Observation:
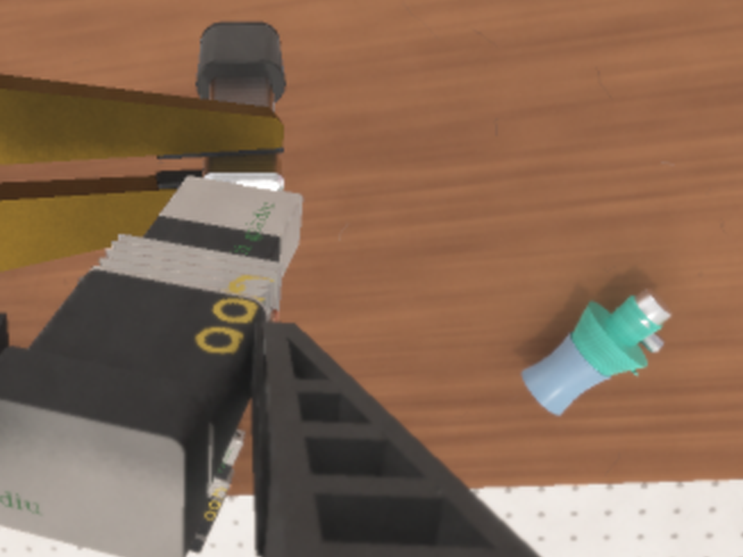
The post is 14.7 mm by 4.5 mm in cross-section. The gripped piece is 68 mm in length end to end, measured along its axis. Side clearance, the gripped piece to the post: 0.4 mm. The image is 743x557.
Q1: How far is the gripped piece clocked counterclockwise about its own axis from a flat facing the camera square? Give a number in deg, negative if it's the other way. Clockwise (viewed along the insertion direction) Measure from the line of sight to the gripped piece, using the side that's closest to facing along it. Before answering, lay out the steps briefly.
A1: Across its leading end, its midline runs from (186, 200) to (301, 220)
Square to the camera, that would run from (192, 178) to (293, 242)
So it's rolled about 25° counterclockwise
=> 25

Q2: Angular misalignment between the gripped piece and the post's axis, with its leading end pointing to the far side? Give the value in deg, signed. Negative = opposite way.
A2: -6

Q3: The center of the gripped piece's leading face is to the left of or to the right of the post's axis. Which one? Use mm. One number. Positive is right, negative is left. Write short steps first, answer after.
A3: Leading end at (243, 210), post at (242, 187)
Gap along the axis ≈ 15.1 mm
Pushed straight on, it lands at (242, 178)
Its miss has a component of 0.2 px left
Scale that way ≈ 5.66 px/mm
Offset = 0.2 / 5.66 = 0.0 mm
=> 0.0

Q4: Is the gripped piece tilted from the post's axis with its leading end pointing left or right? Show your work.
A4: Leading end at (243, 210)
50 mm back along its center line: (134, 389)
If it were straight, that would be at (246, 364)
The difference has a component of 114.7 px left
At about 8.03 px/mm, that's 114.7 / 8.03 = 14.3 mm
Its rear end leans asin(14.3 / 50) = 17° that way, so its leading end points right
=> right

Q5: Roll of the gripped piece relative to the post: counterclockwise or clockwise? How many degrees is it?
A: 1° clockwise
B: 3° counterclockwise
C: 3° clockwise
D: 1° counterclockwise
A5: C

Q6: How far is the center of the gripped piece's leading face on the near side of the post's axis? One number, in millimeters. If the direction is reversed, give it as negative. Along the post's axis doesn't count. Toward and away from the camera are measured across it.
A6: 1.6

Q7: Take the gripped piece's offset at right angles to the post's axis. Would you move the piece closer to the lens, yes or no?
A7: No
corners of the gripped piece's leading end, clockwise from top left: (186, 174), (303, 193), (299, 245), (186, 226)
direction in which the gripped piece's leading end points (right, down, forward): [0.31, -0.61, 0.73]
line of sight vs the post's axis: 20°
